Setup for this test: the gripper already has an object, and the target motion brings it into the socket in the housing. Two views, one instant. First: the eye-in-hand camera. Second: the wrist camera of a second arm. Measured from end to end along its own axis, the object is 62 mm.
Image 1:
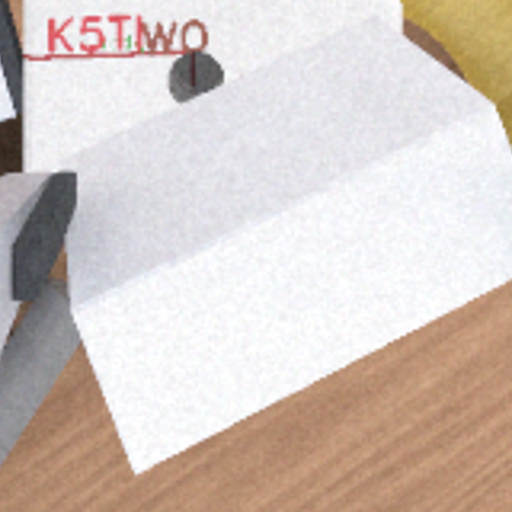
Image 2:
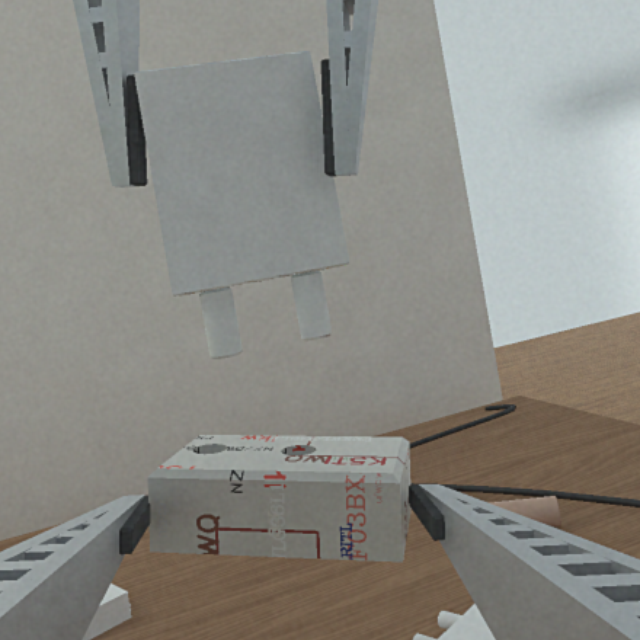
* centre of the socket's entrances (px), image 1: (270, 77)
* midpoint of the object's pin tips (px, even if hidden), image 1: (228, 113)
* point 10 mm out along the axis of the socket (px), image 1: (270, 91)
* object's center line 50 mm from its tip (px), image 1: (298, 240)
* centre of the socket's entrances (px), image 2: (253, 449)
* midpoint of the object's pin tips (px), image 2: (272, 347)
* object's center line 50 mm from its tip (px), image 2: (232, 122)
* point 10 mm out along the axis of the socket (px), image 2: (252, 403)
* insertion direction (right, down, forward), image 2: [0.04, 1.00, -0.01]
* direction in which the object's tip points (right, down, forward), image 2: [0.18, 0.98, -0.06]
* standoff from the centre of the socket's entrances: 22.1 mm
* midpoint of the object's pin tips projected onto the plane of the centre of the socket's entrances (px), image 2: (276, 449)
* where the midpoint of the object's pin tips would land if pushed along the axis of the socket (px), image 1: (233, 79)
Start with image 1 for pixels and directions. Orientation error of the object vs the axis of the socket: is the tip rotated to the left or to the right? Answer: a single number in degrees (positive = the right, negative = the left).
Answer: -9
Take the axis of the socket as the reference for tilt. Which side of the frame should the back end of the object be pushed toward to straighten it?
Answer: Left
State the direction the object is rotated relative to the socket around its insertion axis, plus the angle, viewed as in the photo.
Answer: counterclockwise, 21°
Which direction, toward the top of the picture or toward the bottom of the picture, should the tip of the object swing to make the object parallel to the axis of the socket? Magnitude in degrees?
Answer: down, 1 degree
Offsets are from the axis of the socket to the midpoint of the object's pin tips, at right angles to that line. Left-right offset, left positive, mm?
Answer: 5.0 mm
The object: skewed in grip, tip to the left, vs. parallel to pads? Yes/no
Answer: yes
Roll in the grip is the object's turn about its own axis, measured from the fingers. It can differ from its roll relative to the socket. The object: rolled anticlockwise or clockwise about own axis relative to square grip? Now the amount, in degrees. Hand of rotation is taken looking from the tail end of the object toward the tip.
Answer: anticlockwise, 21 degrees
